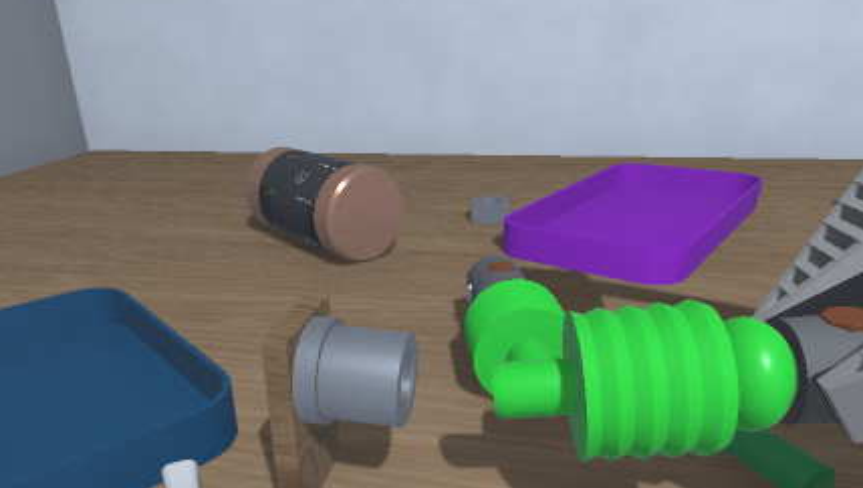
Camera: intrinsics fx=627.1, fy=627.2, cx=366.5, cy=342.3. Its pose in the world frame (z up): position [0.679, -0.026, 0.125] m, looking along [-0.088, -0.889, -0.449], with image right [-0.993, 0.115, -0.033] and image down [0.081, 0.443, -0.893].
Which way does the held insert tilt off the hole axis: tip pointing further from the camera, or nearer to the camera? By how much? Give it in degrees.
Nearer, 4°
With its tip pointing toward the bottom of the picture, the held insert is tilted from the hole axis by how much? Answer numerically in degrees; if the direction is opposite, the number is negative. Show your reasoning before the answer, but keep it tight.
Tip at [493, 391]
50 mm back along its center line: [704, 376]
If it were straight, that would be at [708, 416]
The difference has a component of 39.5 px toward the top of the picture
At about 4.21 px/mm, that's 39.5 / 4.21 = 9.4 mm
Its rear end leans asin(9.4 / 50) = 11° that way, so its tip points toward the bottom of the picture
Final answer: 11
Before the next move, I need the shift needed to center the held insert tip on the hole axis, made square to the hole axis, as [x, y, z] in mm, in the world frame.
[-0.3, -0.6, -0.1]
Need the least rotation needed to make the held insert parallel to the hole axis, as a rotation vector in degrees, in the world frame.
[-3, -7, -9]
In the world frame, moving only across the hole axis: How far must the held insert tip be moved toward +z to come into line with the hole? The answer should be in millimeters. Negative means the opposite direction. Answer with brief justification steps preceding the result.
Move toward the bottom of the picture ≈ -0.3 mm, along [0.20, 0.47, -0.86]
Move further from the camera ≈ 0.6 mm, along [-0.34, -0.79, -0.51]
z: -0.3 × -0.86 + 0.6 × -0.51 = 0.0 mm
Final answer: 0.0
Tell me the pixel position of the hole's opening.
[408, 380]
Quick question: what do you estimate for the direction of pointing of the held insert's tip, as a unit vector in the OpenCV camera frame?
[-0.98, 0.08, 0.19]
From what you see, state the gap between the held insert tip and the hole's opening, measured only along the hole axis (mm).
22.4 mm
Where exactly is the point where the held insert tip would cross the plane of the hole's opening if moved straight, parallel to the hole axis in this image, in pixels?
[407, 381]
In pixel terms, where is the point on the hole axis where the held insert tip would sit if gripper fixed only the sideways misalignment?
[493, 390]
